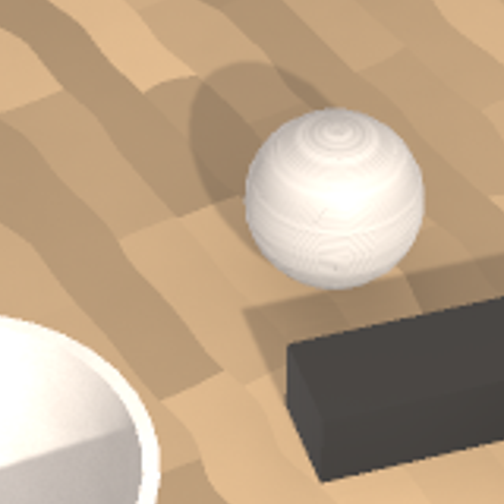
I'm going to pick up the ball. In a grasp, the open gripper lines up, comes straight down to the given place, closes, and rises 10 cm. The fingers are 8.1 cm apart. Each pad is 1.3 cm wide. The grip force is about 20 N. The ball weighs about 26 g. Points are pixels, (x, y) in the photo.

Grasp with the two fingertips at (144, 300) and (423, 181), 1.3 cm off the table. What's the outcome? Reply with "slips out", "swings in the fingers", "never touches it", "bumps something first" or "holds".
holds
